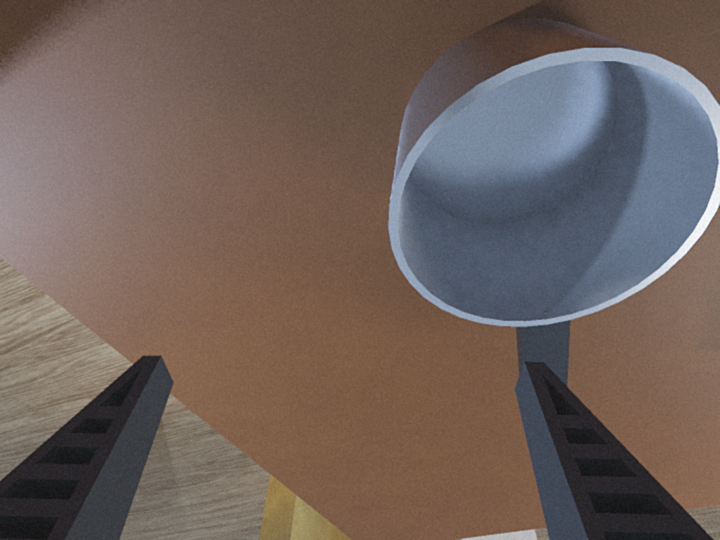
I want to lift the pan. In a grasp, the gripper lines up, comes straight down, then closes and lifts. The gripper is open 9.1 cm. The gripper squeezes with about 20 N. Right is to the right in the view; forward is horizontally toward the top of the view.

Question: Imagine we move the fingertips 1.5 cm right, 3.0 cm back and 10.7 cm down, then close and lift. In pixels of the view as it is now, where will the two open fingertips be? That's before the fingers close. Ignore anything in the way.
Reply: (293, 226) and (484, 228)

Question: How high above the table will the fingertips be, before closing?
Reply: 3.3 cm

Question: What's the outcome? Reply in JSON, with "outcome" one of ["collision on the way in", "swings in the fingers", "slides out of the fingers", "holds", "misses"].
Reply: {"outcome": "swings in the fingers"}
